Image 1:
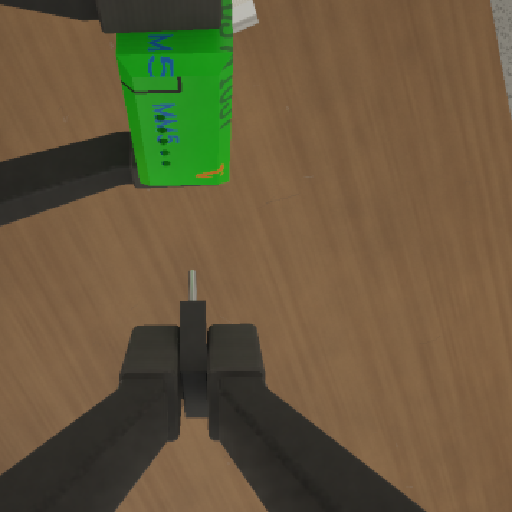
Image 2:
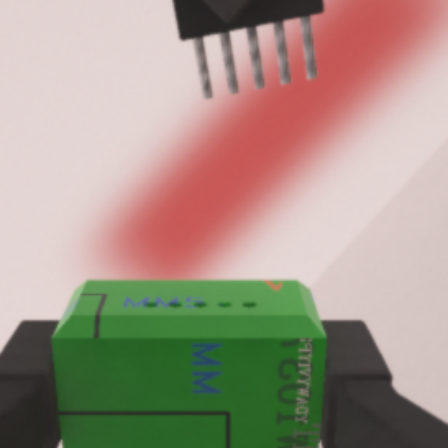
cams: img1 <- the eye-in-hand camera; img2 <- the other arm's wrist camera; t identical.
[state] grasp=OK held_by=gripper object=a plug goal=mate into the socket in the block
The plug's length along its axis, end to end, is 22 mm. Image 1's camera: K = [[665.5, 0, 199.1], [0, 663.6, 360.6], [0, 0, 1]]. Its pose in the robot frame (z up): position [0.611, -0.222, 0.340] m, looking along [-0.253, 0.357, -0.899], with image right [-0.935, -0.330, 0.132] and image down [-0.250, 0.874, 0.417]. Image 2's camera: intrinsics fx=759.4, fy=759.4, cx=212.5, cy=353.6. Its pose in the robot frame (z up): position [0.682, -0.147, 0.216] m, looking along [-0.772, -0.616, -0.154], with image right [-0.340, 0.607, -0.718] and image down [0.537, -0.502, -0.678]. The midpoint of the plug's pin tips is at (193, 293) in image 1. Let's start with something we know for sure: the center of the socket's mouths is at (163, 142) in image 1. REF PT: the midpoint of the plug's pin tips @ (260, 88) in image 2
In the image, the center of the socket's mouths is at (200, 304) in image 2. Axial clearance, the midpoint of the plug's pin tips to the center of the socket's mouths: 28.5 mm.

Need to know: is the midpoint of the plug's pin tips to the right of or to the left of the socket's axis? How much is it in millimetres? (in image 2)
right, 8 mm
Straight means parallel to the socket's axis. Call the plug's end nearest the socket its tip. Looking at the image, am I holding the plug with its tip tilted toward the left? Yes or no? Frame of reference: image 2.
No
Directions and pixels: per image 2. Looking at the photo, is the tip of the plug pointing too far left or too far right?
It's pointing too far right.
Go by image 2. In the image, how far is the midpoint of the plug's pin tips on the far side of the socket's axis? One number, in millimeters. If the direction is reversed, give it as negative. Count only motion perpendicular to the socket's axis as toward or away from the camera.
6
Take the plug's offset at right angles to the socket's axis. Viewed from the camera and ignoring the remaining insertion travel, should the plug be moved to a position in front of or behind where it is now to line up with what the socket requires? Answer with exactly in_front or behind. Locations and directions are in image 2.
in_front
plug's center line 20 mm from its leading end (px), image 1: (195, 387)
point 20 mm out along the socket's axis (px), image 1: (162, 234)
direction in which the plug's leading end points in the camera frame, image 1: [-0.02, -0.88, 0.48]
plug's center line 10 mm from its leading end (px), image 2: (248, 6)
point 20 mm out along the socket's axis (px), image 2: (199, 161)
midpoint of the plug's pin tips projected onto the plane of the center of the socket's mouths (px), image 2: (255, 291)
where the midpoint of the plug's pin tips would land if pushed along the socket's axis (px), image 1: (192, 166)
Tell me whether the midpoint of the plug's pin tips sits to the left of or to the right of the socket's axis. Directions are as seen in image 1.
right
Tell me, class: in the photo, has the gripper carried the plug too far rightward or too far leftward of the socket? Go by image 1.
It has carried it too far rightward.
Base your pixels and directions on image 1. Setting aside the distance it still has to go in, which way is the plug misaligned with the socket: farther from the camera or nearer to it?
Farther
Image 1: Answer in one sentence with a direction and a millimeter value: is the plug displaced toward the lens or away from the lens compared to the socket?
It is displaced 8 mm away from the lens.
